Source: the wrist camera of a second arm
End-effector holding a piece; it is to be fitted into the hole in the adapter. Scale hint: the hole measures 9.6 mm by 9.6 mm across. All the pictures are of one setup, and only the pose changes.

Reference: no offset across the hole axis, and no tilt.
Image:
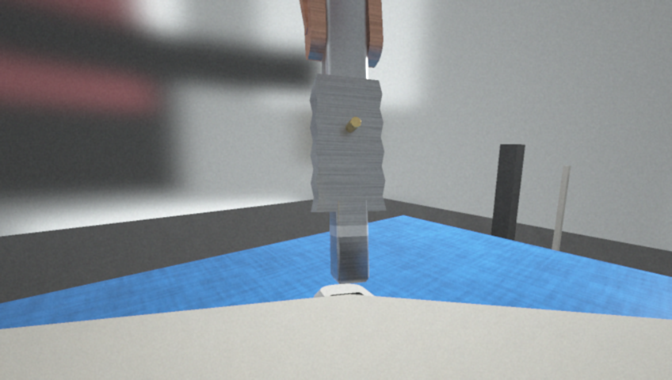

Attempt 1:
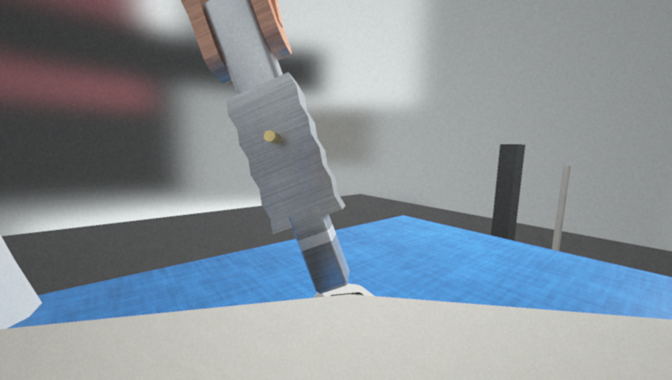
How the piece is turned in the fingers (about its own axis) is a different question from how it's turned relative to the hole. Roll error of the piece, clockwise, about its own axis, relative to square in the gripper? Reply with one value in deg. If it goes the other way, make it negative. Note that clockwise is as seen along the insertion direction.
0.0
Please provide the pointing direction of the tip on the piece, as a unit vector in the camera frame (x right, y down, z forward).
[0.35, 0.94, 0.00]

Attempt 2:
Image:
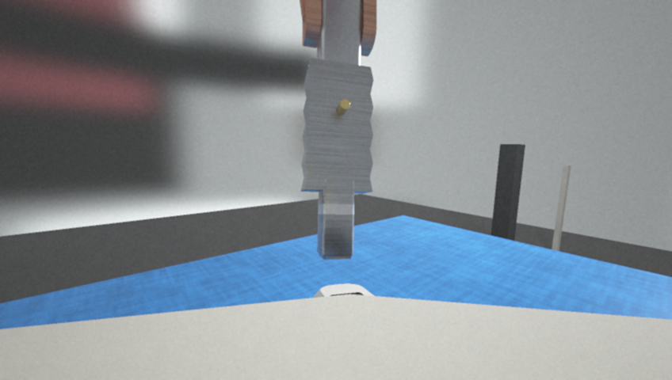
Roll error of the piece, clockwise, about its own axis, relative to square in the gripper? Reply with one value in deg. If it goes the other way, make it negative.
0.0
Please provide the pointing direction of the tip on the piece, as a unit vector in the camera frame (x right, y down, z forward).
[-0.02, 1.00, -0.09]

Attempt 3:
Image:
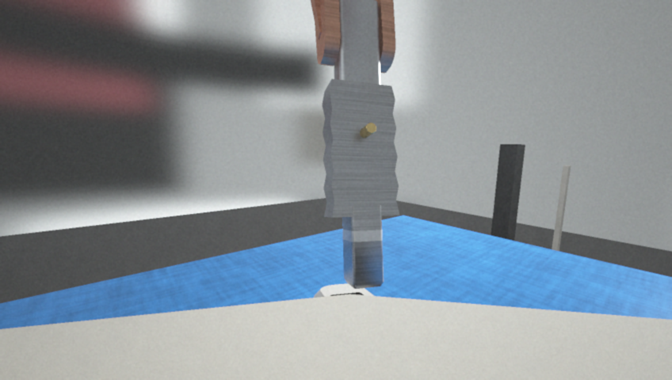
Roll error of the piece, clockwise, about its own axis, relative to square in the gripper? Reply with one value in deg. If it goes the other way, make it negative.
0.0
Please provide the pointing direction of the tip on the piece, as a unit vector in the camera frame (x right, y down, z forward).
[0.02, 1.00, -0.07]

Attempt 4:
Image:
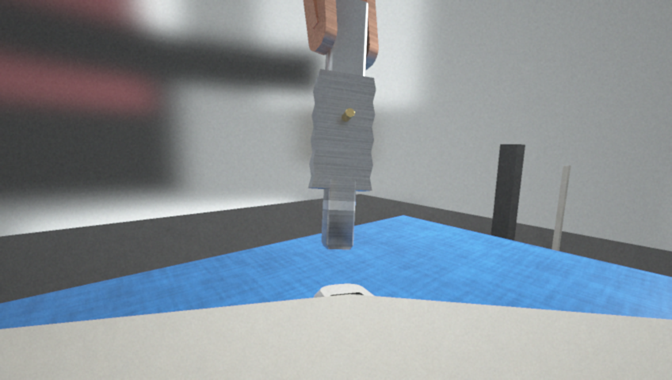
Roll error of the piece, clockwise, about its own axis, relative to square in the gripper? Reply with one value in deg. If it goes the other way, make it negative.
21.3
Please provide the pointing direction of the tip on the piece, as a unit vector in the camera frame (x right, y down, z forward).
[-0.05, 1.00, -0.05]

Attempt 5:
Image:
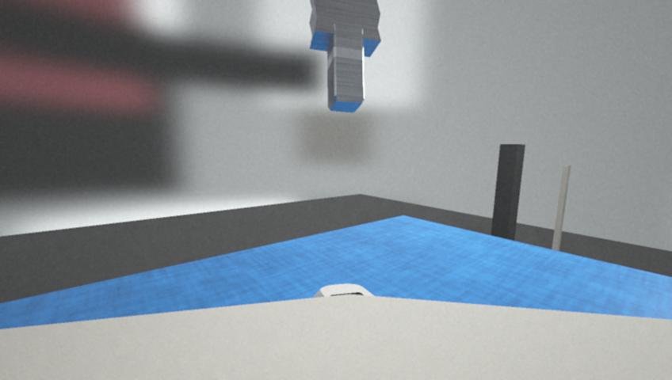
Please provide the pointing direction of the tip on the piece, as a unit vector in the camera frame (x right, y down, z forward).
[0.01, 1.00, -0.08]
